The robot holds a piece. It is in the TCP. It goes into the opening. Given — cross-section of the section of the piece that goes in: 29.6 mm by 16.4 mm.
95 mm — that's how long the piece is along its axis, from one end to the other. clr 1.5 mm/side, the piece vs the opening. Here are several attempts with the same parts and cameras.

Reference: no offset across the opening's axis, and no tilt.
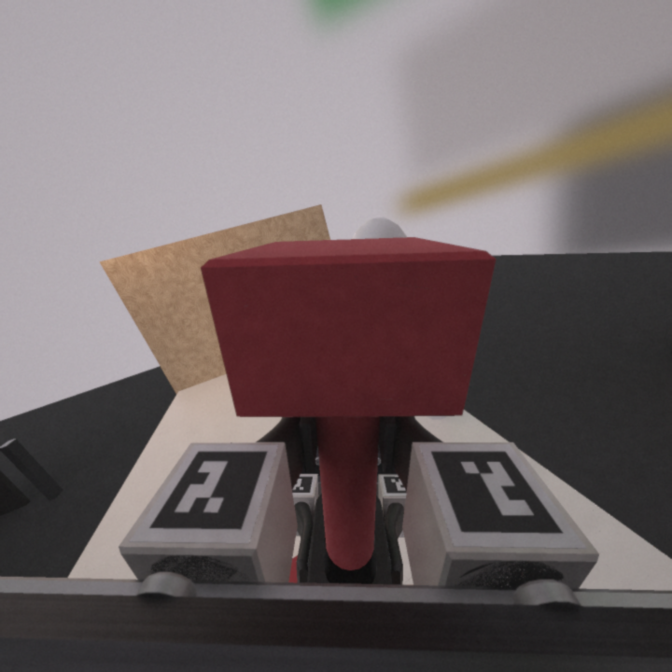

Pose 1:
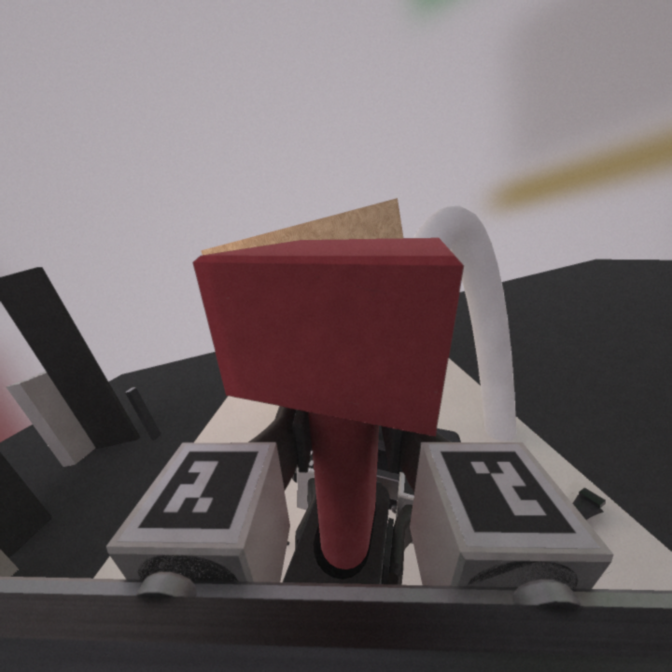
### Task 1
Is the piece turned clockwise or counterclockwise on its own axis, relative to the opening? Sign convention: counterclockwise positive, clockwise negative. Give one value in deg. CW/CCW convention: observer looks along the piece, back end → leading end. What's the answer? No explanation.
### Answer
0
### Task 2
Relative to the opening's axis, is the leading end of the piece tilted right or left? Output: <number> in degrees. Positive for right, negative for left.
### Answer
0
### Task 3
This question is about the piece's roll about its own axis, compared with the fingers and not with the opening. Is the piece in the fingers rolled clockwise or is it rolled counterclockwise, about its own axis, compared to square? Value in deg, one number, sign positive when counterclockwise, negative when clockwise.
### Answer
-16
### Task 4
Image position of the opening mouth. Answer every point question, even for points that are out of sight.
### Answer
x=346, y=523
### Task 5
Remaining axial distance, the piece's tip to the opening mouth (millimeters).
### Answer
0.8 mm

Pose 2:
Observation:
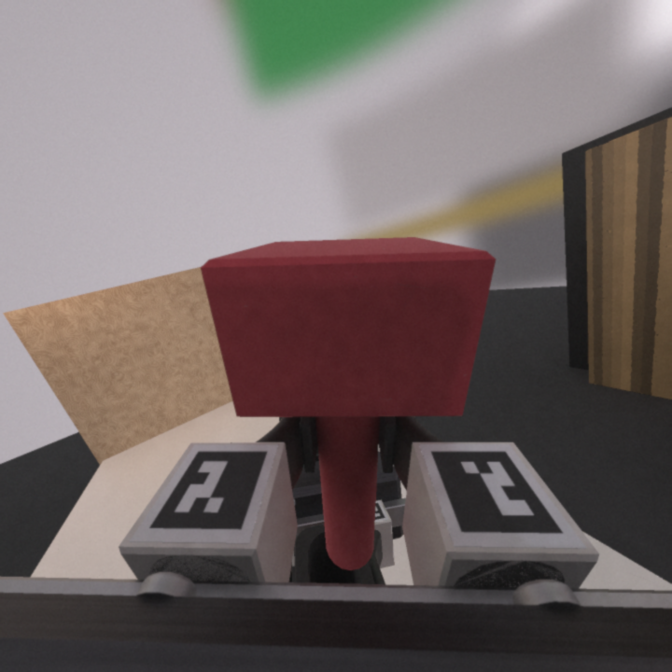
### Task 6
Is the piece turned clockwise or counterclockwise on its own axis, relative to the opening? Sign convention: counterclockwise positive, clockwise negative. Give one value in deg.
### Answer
-12
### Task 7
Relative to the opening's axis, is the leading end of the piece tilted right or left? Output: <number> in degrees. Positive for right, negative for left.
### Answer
0
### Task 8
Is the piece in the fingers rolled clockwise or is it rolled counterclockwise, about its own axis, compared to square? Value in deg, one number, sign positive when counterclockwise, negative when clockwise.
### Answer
0
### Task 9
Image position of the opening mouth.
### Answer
x=334, y=573
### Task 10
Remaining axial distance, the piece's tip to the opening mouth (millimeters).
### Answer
21.3 mm

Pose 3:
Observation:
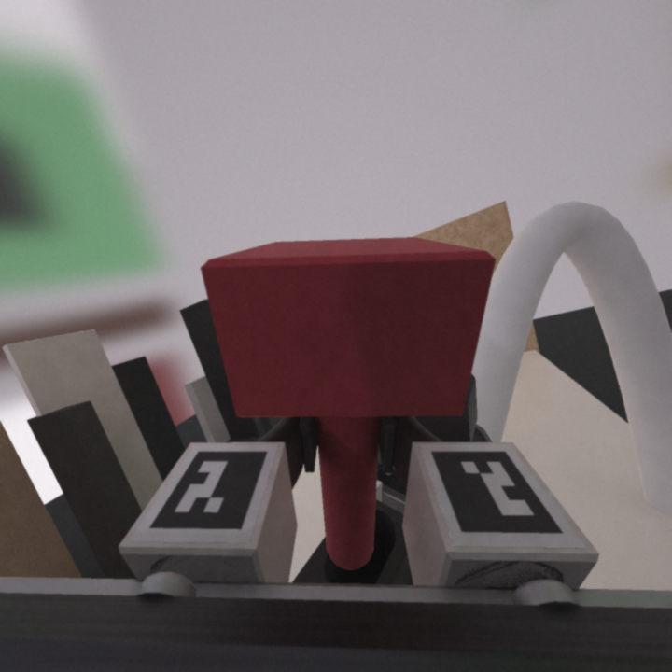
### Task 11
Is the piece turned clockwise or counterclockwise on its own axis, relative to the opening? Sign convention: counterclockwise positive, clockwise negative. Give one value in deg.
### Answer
36
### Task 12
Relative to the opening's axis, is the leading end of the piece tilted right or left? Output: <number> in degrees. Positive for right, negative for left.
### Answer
-6
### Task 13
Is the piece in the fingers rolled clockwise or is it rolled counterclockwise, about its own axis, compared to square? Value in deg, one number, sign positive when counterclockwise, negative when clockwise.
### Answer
0
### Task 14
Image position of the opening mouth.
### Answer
x=361, y=548
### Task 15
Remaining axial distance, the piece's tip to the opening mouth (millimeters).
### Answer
11.1 mm

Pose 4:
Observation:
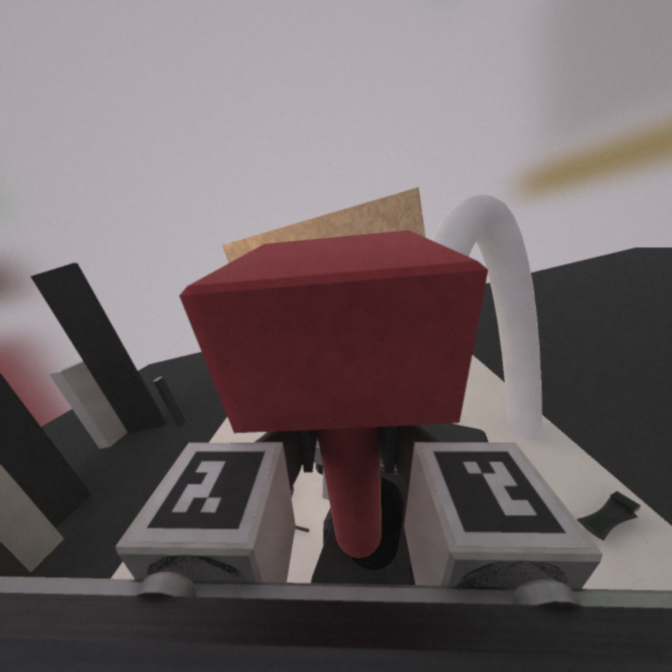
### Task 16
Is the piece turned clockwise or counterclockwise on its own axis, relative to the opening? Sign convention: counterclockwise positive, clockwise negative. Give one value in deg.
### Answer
19
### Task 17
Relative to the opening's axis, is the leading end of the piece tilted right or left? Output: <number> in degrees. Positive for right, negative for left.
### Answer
2
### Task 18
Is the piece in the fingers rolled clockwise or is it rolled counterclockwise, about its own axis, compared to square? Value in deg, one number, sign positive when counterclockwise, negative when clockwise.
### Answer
0
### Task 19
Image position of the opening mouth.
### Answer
x=375, y=516
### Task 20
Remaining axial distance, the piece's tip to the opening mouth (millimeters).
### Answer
0.9 mm

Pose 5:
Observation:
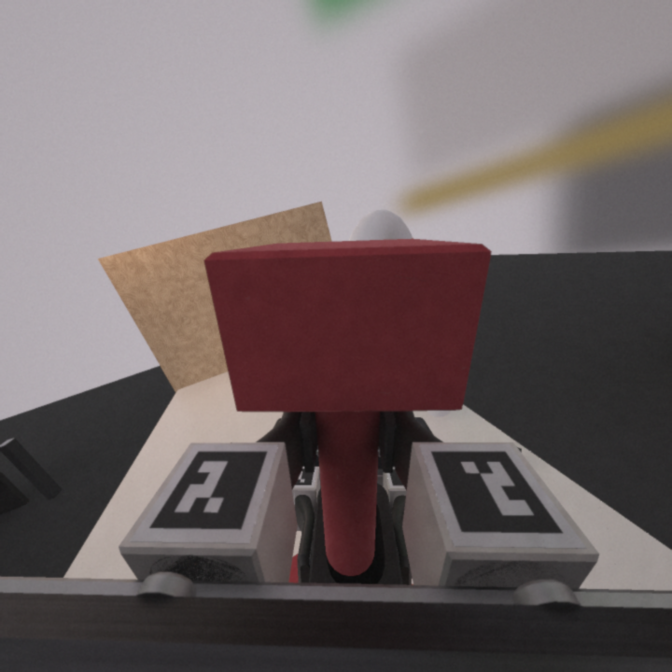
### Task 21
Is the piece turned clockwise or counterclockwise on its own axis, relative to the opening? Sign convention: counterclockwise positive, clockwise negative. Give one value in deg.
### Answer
0
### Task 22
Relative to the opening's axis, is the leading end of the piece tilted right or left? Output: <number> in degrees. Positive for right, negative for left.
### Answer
0
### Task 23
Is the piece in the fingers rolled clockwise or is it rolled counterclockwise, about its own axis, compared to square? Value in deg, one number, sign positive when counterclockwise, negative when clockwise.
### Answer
0
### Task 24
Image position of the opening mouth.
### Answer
x=354, y=532
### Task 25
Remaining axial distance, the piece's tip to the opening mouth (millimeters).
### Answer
1.1 mm

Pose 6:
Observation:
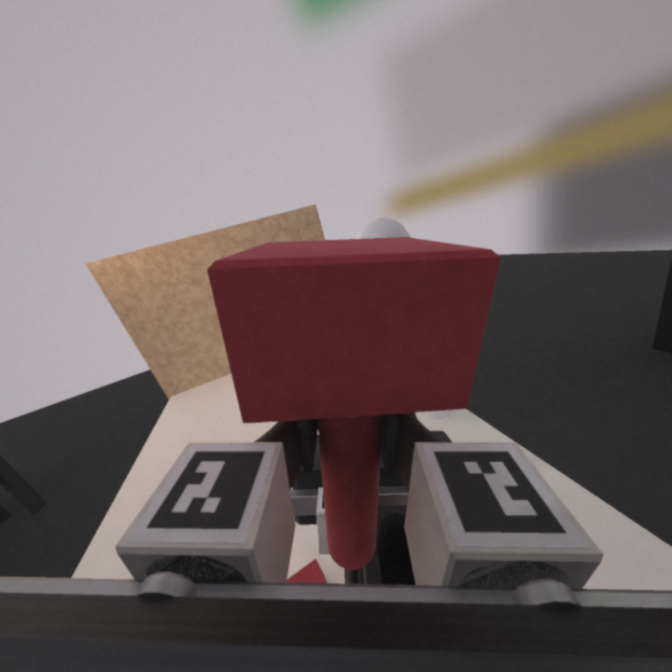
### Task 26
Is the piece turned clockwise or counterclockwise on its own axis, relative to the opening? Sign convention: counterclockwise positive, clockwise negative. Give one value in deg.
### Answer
3
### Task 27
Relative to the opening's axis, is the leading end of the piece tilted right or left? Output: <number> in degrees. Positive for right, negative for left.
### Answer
0
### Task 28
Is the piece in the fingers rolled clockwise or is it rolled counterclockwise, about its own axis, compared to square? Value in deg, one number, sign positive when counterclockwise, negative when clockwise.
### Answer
5
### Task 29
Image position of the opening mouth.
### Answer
x=406, y=561
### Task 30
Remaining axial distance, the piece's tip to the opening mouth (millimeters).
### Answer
11.1 mm

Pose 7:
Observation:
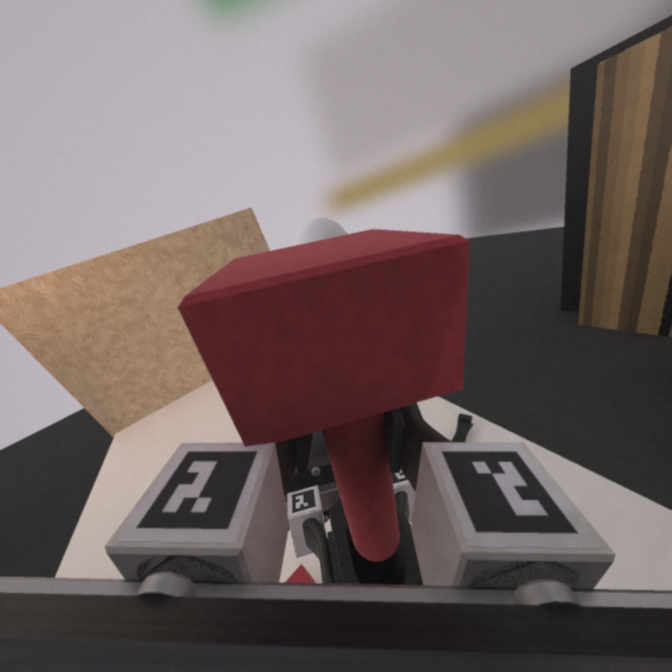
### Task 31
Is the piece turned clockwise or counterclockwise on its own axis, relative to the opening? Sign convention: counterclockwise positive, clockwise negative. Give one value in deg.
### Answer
-2
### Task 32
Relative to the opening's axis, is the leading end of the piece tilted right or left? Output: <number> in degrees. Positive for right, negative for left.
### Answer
5
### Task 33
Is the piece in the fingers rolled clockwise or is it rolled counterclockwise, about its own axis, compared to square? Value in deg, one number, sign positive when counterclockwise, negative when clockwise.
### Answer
13
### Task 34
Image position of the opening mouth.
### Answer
x=373, y=540
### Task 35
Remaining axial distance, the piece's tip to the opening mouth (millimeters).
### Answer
13.0 mm
